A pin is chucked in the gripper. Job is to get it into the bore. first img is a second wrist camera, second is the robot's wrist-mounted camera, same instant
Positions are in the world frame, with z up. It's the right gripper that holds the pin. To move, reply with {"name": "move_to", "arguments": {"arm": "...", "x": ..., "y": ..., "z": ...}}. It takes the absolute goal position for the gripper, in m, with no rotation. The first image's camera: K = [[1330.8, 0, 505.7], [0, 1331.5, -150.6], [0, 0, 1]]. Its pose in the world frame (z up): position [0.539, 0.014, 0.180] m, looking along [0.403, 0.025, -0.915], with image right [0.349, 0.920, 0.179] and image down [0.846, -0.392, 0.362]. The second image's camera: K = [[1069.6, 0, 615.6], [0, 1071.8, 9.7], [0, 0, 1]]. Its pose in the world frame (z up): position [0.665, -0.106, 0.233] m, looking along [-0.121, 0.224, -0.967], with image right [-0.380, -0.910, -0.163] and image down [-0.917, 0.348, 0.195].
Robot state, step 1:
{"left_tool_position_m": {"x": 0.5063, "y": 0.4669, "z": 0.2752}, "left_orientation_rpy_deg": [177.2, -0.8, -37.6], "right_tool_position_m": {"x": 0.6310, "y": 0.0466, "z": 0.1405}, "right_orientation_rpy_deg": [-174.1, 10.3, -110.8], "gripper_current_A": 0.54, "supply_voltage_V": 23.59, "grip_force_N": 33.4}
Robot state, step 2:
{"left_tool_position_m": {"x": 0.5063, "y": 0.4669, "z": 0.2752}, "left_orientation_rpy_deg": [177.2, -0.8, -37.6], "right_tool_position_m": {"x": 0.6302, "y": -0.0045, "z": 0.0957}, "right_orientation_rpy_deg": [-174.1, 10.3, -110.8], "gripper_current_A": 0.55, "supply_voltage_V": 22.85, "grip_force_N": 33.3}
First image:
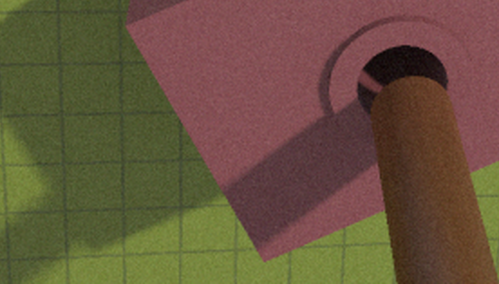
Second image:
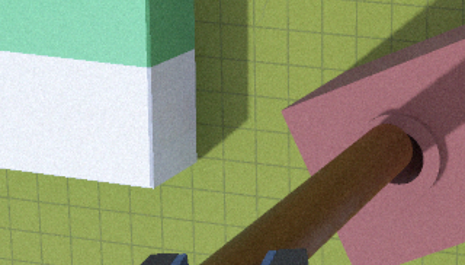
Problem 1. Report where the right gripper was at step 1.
{"x": 0.6310, "y": 0.0466, "z": 0.1405}
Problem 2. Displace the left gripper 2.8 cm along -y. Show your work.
Now at {"x": 0.5063, "y": 0.4669, "z": 0.2752}
Move by {"x": 0.0000, "y": -0.0280, "z": 0.0000}
x: 0.5063 + 0.0000 = 0.5063
y: 0.4669 - 0.0280 = 0.4389
z: 0.2752 + 0.0000 = 0.2752
Answer: {"name": "move_to", "arguments": {"arm": "left", "x": 0.5063, "y": 0.4389, "z": 0.2752}}
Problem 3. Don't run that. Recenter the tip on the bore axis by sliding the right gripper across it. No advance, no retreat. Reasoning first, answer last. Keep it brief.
Now at {"x": 0.6302, "y": -0.0045, "z": 0.0957}
Move by {"x": -0.0028, "y": 0.0002, "z": 0.0000}
x: 0.6302 - 0.0028 = 0.6274
y: -0.0045 + 0.0002 = -0.0043
z: 0.0957 + 0.0000 = 0.0957
Answer: {"name": "move_to", "arguments": {"arm": "right", "x": 0.6274, "y": -0.0043, "z": 0.0957}}
